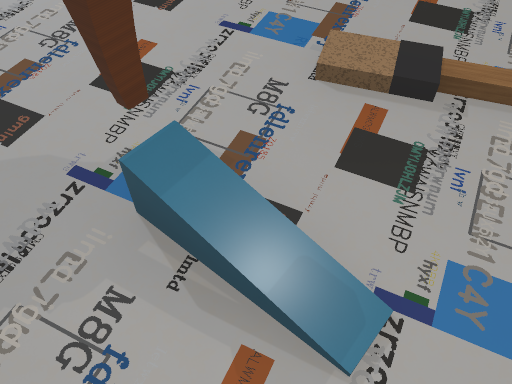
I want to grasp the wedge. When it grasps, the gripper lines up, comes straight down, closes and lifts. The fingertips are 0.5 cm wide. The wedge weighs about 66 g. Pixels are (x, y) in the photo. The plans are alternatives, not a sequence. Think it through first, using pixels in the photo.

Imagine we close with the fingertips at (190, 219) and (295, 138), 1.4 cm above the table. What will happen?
Way in: a finger hits the wedge at (173, 204).
Answer: A finger hits the wedge on the way in.

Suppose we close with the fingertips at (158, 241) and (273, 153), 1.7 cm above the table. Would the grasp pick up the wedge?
Way in: clear.
The fingers overlap it by 1.2 cm from their tips.
Width at the pads: 3.1 cm
Once gripped, the pads press on it head-on.
Weight: about 66 g
Center of mass: (223, 222), 1.0 cm horizontally from the middle of where it's gripped
The pads can hold that.
Answer: Yes

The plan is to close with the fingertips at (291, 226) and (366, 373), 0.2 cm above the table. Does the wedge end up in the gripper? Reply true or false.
Way in: clear.
The fingers overlap it by 1.4 cm from their tips.
They meet a corner or a slope.
That's too steep for friction to hold.
Answer: false

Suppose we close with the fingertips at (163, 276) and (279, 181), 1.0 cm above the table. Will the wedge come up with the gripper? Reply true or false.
Way in: clear.
The fingers overlap it by 1.5 cm from their tips.
Width at the pads: 3.1 cm
Once gripped, the pads press on it head-on.
Weight: about 66 g
Center of mass: (223, 222), 0.1 cm horizontally from the middle of where it's gripped
The pads can hold that.
Answer: true

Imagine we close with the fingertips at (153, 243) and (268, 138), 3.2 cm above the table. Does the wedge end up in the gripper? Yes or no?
Way in: clear.
Between the pads: nothing. They close 0.6 cm short of it.
Answer: No

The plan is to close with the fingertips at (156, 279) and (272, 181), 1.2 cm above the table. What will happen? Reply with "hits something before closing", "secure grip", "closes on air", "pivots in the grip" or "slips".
Way in: clear.
The fingers overlap it by 1.3 cm from their tips.
Width at the pads: 3.1 cm
Once gripped, the pads press on it head-on.
Weight: about 66 g
Center of mass: (223, 222), 0.0 cm horizontally from the middle of where it's gripped
The pads can hold that.
Answer: secure grip

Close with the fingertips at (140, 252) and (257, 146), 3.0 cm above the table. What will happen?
Way in: clear.
Between the pads: nothing. They close 0.3 cm short of it.
Answer: The fingers miss it, and close on air.
